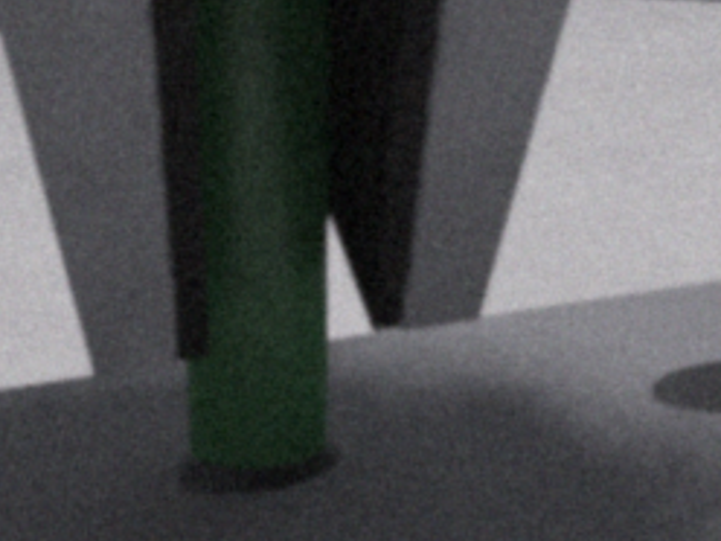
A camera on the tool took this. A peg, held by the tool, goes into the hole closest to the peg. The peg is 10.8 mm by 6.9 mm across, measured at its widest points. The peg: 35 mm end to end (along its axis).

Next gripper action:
Swing the peg's tail end 4 deg to the left, pivoting on its tip. Move the peg 0.6 mm away from the viewer. Then slide it straight in.

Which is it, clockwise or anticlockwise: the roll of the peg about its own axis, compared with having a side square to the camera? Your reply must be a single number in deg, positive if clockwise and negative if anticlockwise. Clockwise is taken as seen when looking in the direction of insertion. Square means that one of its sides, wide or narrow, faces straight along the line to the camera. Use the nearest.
-10

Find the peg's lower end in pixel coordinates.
[258, 448]

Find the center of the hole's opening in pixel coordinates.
[256, 462]

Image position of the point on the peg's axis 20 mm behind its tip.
[254, 196]

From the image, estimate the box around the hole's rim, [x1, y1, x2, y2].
[179, 436, 333, 491]

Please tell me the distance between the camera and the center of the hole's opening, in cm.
9.8 cm

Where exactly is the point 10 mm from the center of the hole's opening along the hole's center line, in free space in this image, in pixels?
[245, 346]

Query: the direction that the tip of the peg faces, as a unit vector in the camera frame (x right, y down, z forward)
[0.01, 0.91, 0.42]

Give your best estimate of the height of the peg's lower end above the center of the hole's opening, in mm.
1.6 mm

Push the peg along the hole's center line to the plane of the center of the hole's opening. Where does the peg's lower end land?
[260, 466]

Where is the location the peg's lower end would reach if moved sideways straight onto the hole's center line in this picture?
[254, 445]
